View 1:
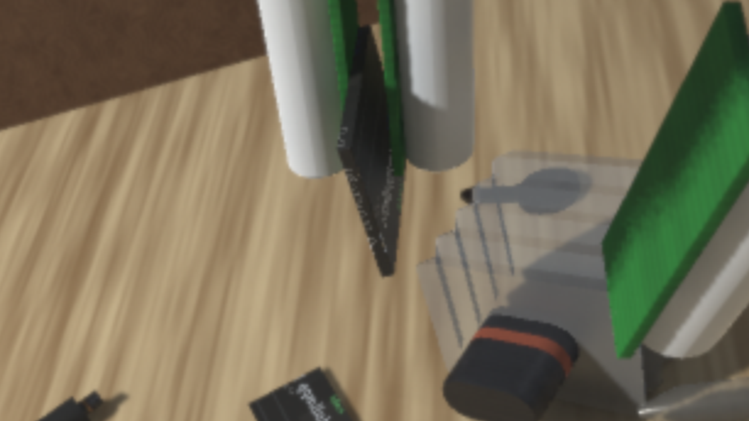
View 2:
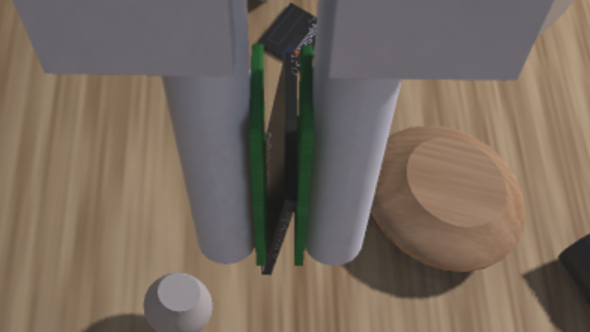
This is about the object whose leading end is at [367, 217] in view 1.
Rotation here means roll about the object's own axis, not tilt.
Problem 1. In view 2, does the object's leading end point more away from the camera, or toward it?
away
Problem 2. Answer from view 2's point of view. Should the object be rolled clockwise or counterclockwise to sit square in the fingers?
counterclockwise
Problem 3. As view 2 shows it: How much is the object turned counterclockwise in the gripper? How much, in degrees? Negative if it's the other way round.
-10
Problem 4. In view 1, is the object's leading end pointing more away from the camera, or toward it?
toward
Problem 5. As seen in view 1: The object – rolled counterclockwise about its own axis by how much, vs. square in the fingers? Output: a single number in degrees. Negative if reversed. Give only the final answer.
10
